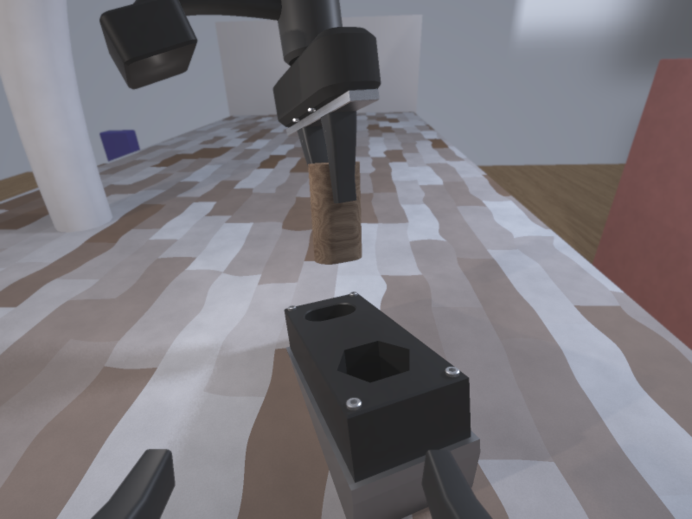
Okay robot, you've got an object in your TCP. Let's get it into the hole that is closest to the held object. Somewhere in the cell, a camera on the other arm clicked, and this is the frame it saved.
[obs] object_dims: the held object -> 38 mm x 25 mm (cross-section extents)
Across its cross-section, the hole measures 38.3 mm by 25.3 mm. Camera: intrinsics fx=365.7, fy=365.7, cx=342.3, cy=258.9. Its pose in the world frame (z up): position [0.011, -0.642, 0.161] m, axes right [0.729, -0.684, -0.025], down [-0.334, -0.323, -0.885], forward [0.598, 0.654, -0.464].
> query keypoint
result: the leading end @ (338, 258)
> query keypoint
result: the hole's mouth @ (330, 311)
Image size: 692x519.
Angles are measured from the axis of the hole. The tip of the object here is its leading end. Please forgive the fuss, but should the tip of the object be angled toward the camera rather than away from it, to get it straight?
Yes
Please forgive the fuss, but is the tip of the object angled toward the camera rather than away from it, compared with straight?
No
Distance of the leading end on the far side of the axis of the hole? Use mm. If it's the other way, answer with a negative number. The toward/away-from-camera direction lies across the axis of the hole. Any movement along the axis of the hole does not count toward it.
+21
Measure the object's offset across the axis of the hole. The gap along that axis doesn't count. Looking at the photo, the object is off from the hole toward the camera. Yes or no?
No
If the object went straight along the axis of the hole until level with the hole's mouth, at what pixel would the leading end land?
(343, 299)
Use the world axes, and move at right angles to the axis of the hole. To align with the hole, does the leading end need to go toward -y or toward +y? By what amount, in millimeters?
9 mm -y
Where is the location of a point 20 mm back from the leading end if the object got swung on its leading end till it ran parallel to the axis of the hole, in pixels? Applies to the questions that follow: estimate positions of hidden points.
(335, 232)
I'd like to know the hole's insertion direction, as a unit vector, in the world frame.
[-0.09, -0.23, -0.97]
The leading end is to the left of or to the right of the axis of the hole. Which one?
Right
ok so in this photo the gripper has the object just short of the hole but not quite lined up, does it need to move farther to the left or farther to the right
farther to the left
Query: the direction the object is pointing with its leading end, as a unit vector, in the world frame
[-0.11, -0.14, -0.98]
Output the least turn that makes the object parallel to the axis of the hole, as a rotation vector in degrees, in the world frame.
[-5, -1, 1]
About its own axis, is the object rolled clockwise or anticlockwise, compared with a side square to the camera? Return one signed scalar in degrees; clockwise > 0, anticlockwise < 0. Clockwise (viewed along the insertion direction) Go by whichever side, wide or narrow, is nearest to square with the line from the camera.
-24
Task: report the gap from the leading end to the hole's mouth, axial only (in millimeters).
35
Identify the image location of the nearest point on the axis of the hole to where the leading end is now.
(324, 266)
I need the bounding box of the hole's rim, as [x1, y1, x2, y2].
[304, 303, 355, 320]
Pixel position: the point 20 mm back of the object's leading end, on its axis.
(337, 232)
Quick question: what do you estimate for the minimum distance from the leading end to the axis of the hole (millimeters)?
23
